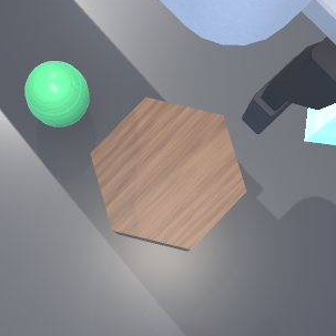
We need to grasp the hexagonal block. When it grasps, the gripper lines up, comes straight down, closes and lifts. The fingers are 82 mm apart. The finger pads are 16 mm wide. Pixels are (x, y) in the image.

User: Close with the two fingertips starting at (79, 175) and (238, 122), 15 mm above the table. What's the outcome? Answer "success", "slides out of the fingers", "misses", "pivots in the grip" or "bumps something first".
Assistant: success
